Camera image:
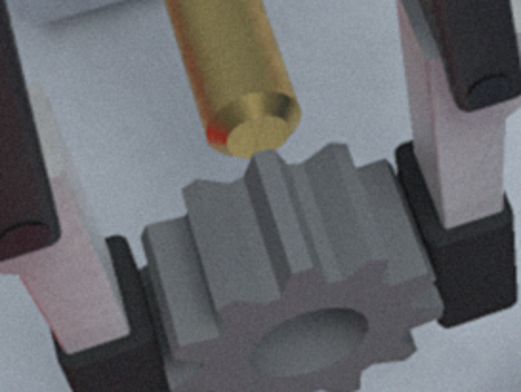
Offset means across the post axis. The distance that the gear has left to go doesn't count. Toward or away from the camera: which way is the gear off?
Toward the camera
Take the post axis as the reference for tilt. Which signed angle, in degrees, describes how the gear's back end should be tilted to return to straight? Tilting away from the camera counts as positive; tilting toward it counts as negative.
-3°
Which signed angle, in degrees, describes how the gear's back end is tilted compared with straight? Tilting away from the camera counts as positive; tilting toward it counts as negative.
+3°
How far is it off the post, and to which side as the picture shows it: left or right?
1.7 mm to the left
